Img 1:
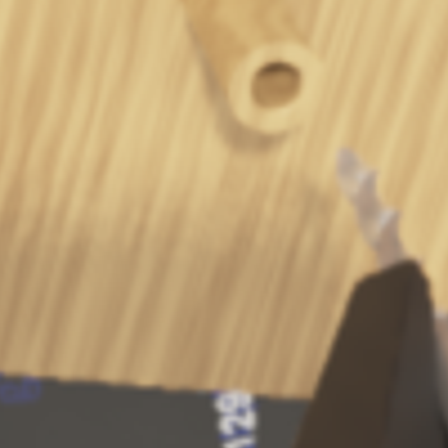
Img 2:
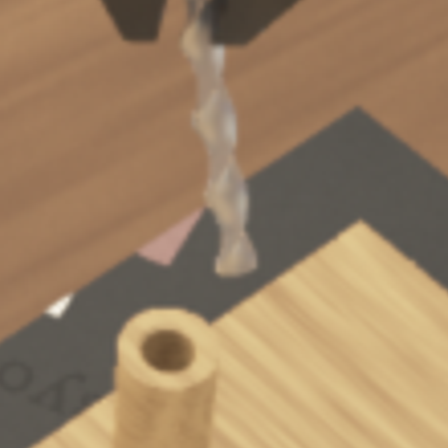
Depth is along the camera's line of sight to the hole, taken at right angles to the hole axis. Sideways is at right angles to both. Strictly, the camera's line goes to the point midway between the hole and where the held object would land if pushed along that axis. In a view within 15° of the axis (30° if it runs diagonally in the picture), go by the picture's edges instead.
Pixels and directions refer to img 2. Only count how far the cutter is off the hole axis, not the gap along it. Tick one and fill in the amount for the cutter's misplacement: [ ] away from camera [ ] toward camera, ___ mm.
Away from camera, 3 mm

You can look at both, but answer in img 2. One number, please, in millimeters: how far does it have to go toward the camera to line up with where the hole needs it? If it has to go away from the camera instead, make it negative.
+3 mm

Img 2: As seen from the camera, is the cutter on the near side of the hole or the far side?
far

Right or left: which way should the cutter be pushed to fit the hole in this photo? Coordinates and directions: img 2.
It should be pushed to the left.

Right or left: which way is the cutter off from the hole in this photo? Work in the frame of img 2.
It's off to the right.

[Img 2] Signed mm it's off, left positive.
-5 mm

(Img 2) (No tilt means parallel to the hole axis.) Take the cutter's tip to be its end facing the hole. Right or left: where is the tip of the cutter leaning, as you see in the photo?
right
